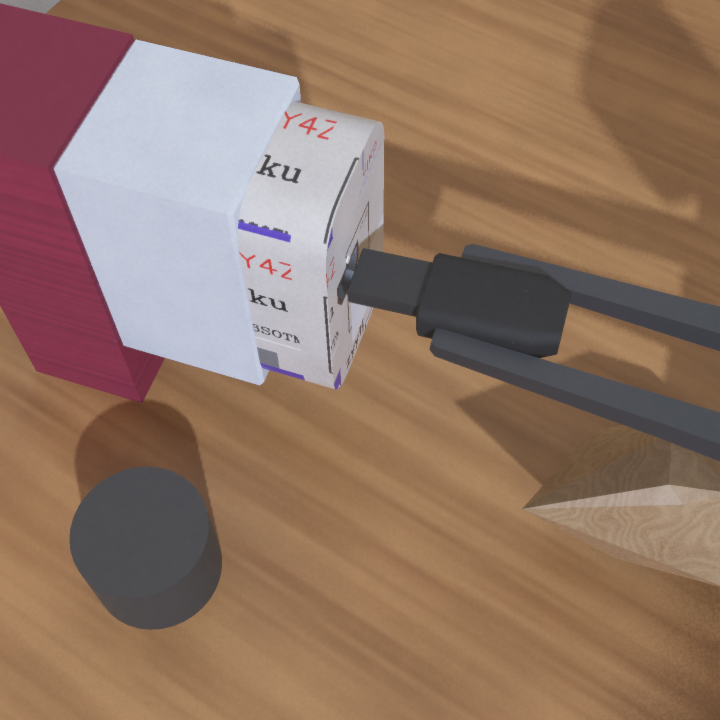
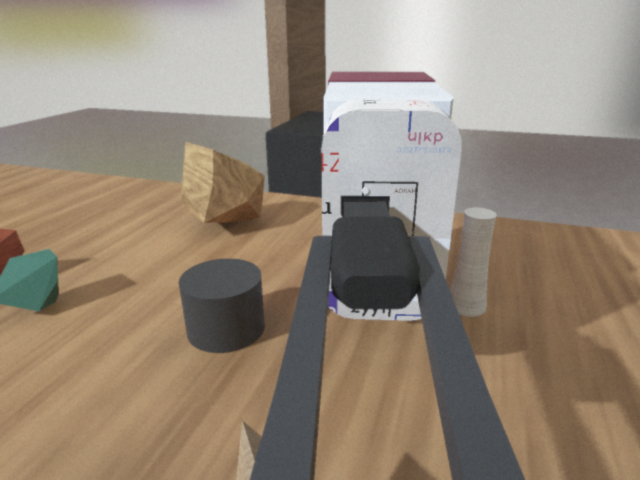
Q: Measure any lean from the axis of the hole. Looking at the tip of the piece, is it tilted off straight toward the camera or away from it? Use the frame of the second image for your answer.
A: Away
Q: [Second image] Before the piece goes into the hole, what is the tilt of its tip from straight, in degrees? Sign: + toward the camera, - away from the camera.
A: -2°
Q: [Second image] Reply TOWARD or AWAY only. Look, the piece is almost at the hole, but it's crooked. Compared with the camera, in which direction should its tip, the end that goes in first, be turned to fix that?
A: TOWARD
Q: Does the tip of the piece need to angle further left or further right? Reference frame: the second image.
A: Further right
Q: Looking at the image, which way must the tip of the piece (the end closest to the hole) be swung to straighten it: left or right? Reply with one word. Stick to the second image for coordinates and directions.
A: right
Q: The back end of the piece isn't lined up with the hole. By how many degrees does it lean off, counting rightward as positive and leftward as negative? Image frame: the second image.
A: +2°
